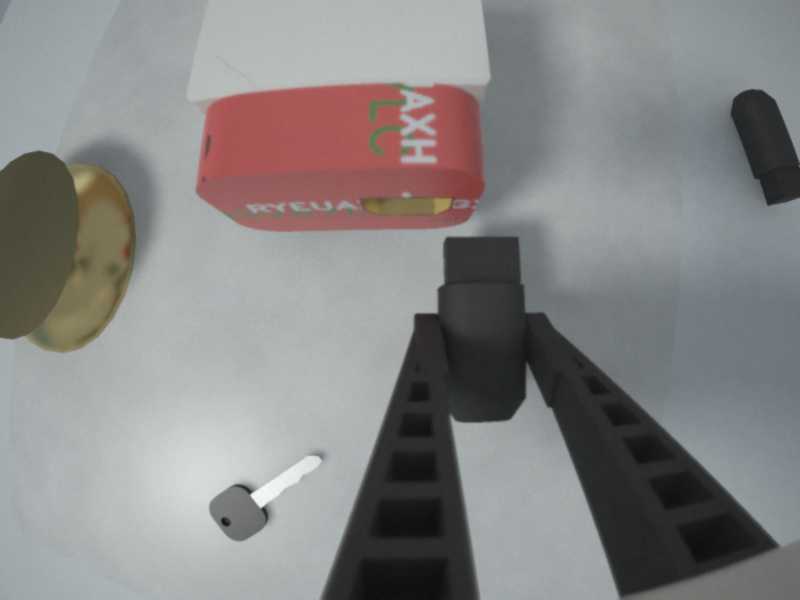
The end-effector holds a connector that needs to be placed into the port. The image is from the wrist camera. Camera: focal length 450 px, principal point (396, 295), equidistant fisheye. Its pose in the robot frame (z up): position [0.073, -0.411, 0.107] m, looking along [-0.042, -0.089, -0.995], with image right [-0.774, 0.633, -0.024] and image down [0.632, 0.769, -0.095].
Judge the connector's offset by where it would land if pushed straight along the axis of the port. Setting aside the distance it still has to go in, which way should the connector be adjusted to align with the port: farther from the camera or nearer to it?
Nearer
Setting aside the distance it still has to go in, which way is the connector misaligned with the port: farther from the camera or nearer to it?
Farther
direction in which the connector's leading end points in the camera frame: [-0.01, -1.00, 0.10]
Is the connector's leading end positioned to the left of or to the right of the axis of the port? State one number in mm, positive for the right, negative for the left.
18.6
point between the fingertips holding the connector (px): (479, 329)
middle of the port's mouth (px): (407, 206)
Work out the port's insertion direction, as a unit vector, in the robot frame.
[-0.63, -0.78, 0.00]
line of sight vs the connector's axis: 78°
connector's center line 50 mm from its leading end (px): (482, 418)
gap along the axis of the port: 4.6 mm
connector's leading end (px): (478, 241)
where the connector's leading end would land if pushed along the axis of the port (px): (477, 226)
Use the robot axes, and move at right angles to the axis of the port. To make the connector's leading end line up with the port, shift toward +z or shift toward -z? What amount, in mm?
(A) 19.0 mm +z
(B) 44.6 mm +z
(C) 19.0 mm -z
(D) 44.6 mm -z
A
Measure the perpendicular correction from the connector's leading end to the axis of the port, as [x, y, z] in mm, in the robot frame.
[15.8, -12.8, 19.0]
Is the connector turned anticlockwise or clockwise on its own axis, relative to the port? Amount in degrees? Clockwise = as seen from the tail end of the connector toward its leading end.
clockwise, 1°
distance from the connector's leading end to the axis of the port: 27.8 mm
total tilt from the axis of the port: 1°
